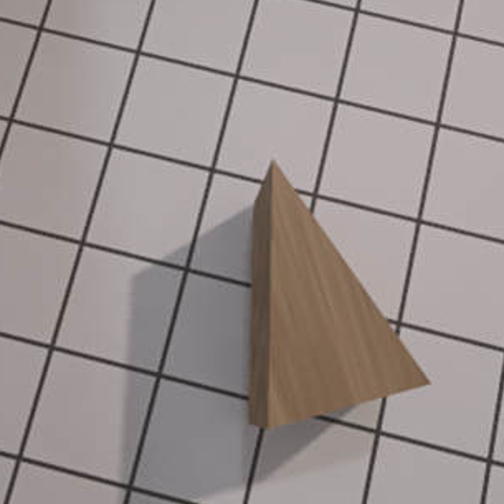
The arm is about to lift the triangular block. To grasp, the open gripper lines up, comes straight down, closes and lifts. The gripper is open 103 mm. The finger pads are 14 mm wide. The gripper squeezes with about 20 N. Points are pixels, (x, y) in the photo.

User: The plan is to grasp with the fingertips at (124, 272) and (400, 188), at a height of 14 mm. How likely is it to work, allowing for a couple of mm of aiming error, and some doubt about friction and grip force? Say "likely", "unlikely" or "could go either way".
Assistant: likely
